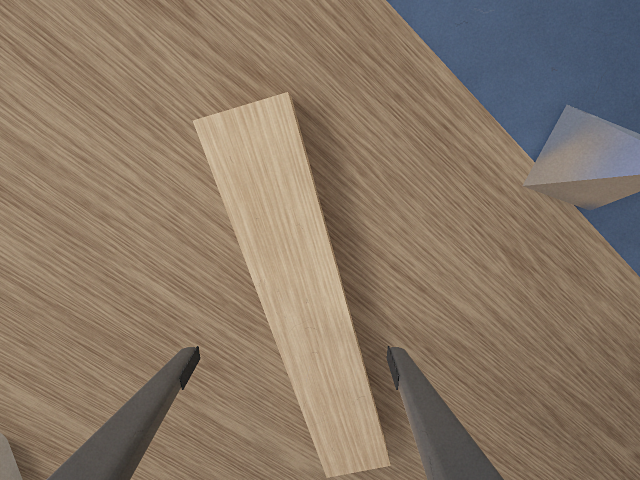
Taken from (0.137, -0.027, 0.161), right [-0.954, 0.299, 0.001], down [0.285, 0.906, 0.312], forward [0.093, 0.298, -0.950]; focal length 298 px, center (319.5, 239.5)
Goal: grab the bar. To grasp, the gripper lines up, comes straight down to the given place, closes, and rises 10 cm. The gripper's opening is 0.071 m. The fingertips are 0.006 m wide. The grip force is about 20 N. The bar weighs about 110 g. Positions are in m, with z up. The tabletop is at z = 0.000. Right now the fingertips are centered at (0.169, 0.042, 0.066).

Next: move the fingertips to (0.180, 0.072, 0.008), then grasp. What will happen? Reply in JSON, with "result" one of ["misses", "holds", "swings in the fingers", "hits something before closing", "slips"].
{"result": "holds"}

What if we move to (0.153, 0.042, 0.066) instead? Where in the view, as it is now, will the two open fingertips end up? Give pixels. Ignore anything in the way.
(237, 341) and (427, 341)

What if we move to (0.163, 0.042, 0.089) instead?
(189, 395) and (420, 395)

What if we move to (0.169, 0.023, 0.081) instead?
(155, 333) and (382, 333)

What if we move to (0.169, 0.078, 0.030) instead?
(254, 360) and (388, 360)
